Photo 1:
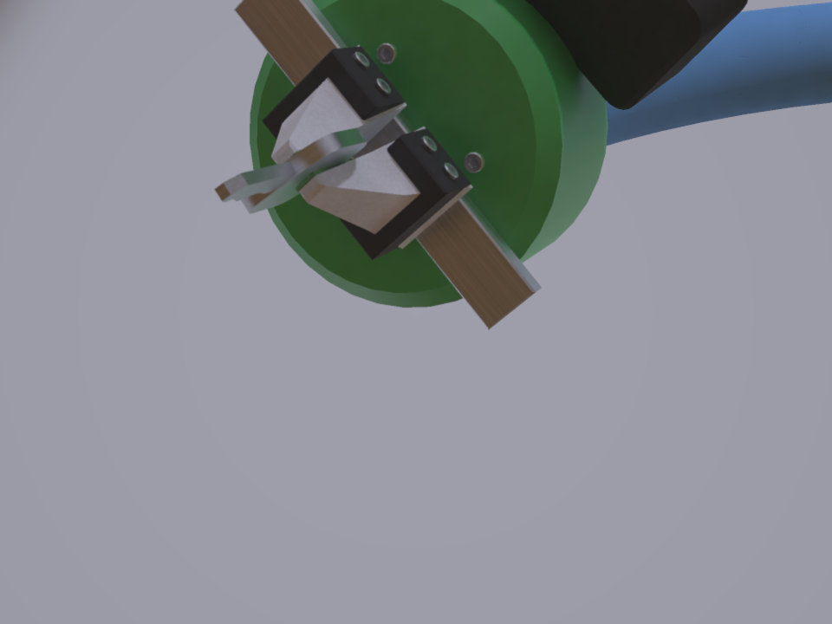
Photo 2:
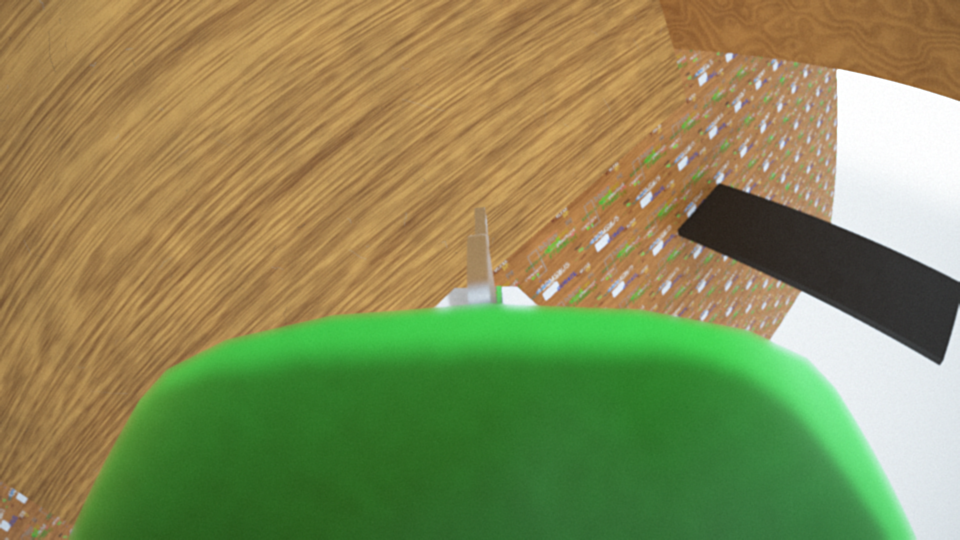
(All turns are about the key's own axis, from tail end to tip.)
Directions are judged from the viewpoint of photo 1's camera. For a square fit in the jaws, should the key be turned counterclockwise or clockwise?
counterclockwise
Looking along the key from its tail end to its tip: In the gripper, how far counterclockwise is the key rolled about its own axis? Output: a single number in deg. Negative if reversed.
7
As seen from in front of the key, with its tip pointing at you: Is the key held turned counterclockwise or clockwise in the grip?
clockwise
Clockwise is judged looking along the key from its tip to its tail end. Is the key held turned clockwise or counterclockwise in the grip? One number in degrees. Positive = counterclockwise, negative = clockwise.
-7
